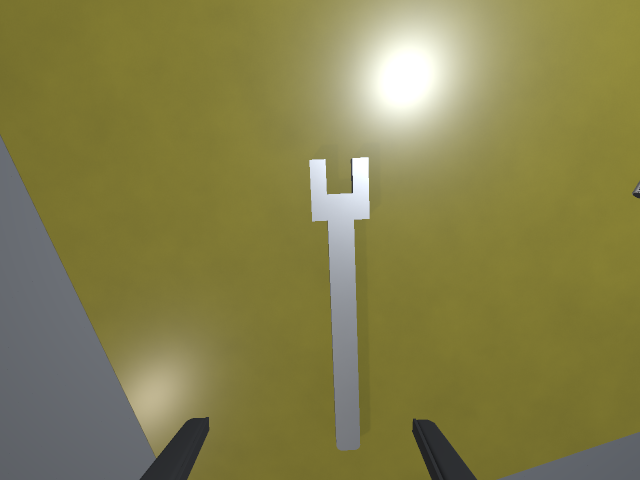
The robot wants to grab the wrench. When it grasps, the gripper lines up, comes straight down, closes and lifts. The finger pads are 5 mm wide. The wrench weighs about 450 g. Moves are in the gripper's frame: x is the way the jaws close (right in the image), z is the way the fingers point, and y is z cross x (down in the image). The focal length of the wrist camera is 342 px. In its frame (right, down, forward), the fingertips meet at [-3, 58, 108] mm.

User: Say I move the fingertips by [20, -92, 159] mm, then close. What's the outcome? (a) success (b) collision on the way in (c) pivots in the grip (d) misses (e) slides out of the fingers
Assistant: c

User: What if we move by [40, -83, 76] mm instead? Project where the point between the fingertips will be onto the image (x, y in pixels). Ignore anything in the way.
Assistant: [394, 173]
